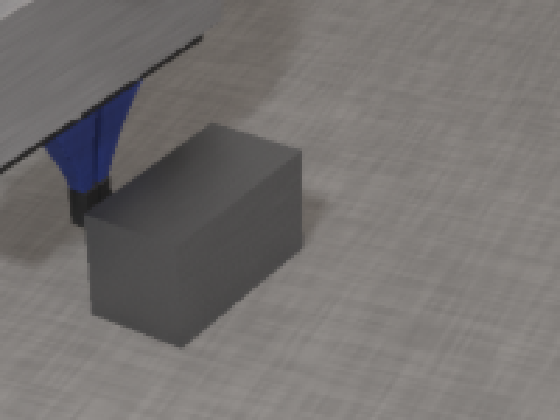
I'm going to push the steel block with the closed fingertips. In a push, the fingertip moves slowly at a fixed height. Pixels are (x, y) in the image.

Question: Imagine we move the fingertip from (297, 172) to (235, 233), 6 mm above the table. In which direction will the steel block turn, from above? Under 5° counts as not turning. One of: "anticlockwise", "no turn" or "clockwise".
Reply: no turn
